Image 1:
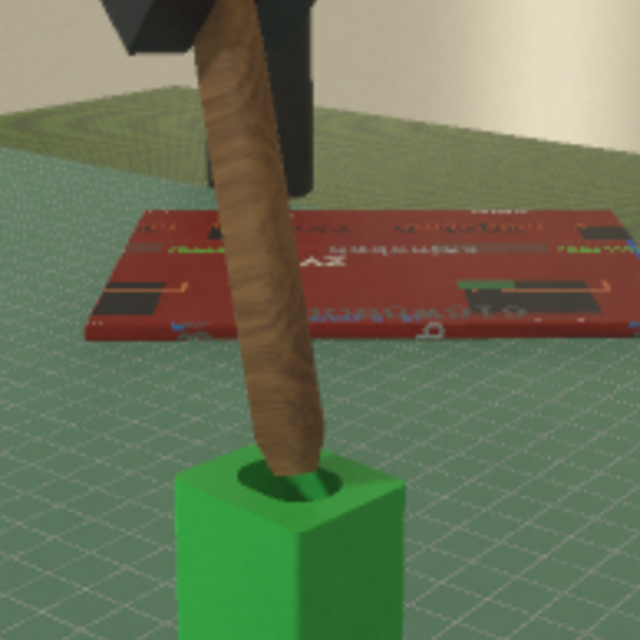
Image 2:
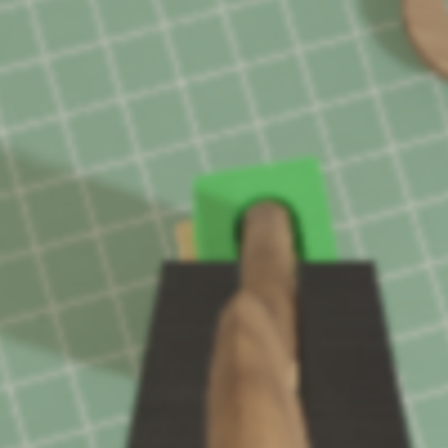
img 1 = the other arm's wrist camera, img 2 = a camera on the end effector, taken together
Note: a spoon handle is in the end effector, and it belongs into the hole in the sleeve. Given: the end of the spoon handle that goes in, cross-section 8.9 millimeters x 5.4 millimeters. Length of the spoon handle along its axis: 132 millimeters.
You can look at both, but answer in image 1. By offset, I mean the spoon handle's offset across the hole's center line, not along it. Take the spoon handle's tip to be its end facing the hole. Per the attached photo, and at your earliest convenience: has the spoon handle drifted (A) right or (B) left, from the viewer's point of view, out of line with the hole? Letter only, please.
A
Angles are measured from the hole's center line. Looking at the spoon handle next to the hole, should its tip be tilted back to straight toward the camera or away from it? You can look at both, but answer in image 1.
Its tip should be tilted back away from the camera.
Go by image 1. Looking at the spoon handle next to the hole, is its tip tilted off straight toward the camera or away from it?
Its tip is tilted off toward the camera.
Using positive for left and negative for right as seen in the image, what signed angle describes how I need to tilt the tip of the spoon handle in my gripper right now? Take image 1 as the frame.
9°
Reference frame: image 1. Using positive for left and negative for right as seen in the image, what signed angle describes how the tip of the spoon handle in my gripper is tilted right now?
-9°
